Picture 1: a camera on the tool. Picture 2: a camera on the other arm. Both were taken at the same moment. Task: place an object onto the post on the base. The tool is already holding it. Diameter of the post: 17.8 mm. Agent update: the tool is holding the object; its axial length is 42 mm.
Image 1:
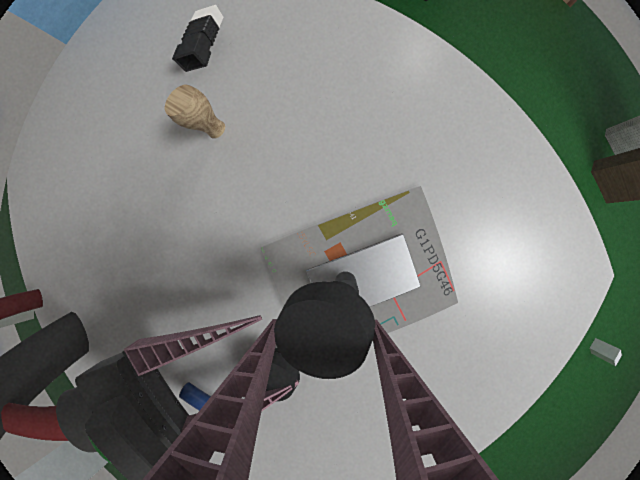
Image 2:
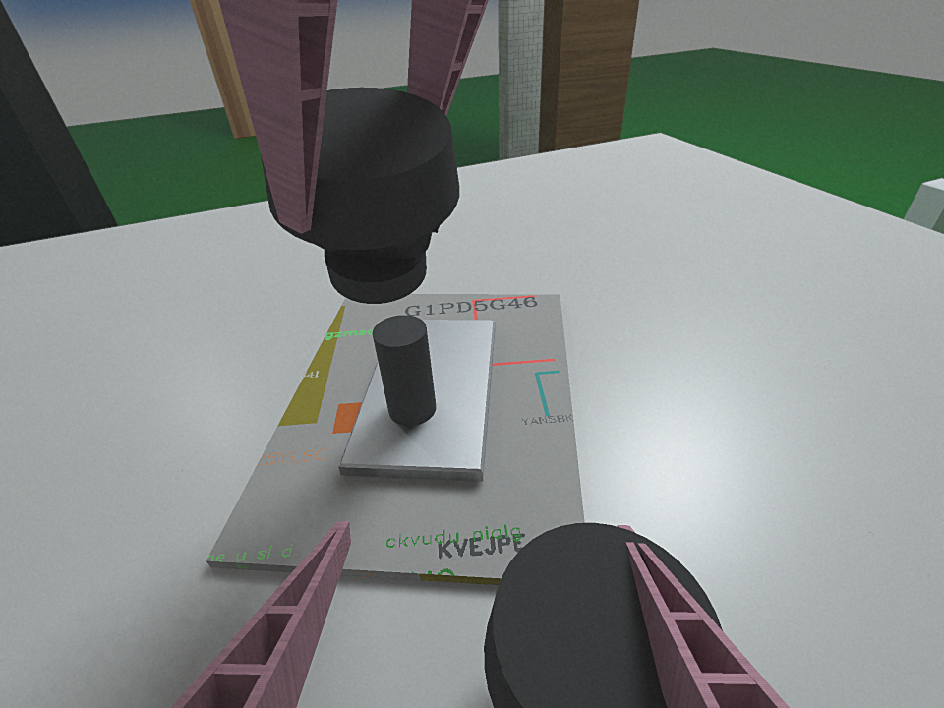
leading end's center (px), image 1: [337, 303]
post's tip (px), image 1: [345, 292]
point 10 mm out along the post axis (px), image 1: [346, 296]
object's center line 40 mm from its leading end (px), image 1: [320, 341]
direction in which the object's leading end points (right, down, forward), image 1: [0.25, -0.19, 0.95]
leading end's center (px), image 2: [378, 270]
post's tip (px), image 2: [399, 330]
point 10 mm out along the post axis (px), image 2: [395, 304]
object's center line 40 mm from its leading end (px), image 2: [357, 135]
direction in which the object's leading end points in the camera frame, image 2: [-0.03, 0.63, 0.78]
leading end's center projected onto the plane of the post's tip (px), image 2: [391, 338]
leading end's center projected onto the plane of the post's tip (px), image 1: [338, 292]
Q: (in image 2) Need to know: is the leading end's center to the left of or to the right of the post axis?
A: left
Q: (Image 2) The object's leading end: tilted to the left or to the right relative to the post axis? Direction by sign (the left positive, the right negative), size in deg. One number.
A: 1
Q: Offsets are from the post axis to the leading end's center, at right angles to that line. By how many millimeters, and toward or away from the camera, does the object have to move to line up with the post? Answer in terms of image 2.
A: 4.1 mm away from the camera.
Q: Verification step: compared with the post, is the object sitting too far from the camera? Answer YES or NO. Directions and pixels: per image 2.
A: NO
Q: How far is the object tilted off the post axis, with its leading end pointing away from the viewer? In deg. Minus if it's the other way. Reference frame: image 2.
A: 13
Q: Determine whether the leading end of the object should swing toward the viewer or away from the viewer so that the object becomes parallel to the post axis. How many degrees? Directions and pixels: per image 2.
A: toward, 13 degrees
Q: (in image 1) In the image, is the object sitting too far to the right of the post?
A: No
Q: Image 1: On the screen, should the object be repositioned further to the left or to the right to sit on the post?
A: It should be repositioned further to the right.
